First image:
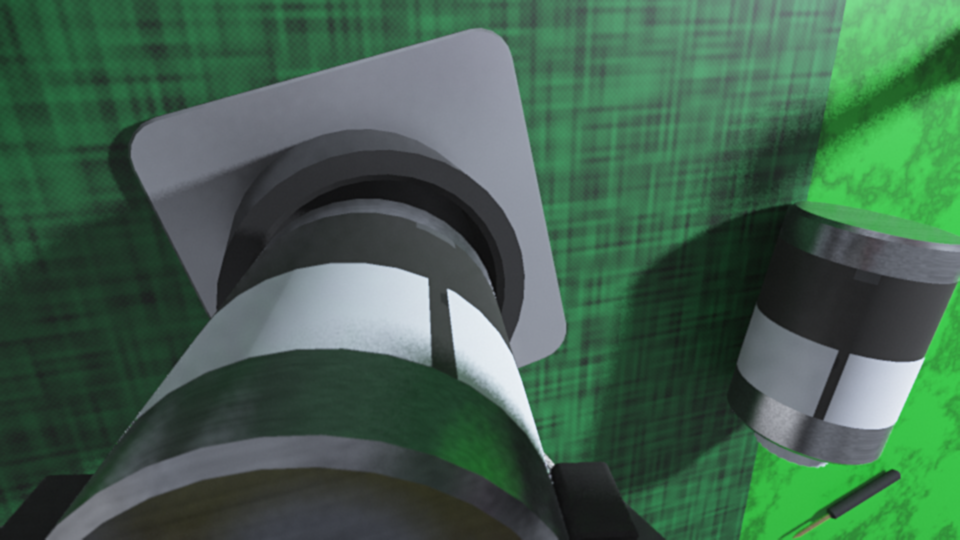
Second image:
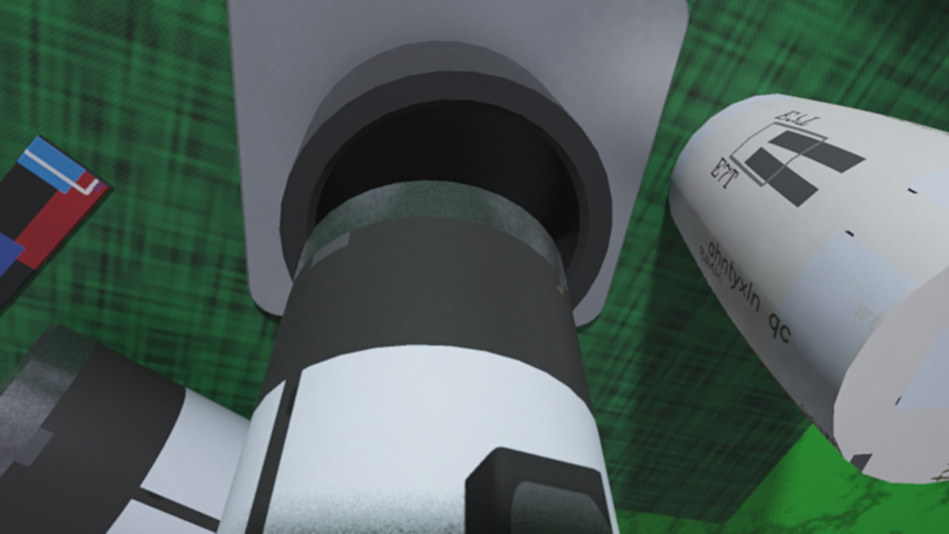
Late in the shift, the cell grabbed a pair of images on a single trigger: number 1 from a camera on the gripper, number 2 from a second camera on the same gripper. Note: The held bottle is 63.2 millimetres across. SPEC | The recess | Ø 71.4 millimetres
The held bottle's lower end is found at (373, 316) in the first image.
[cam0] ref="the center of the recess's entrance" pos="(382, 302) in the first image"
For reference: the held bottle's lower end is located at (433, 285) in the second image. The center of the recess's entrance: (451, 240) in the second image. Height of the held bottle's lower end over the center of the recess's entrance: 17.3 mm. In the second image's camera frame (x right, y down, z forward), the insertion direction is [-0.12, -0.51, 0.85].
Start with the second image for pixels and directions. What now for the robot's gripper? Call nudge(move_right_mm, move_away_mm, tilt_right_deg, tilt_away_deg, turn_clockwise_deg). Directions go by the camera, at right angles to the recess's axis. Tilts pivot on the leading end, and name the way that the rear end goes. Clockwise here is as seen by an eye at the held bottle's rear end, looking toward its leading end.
nudge(6.3, -2.1, 6, -10, 0)
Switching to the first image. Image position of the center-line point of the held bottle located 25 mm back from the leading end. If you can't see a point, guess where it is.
(365, 365)
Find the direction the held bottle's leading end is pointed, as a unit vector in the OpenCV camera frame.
[-0.10, -0.36, 0.93]
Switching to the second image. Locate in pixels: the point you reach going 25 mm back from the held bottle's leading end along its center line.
(429, 367)
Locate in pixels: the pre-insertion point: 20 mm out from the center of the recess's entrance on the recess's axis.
(458, 280)
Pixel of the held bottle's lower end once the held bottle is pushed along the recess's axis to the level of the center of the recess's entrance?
(429, 250)
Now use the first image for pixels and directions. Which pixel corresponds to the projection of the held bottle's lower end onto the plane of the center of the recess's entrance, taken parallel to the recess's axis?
(365, 290)
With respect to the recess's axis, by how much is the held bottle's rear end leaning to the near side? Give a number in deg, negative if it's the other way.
3.8
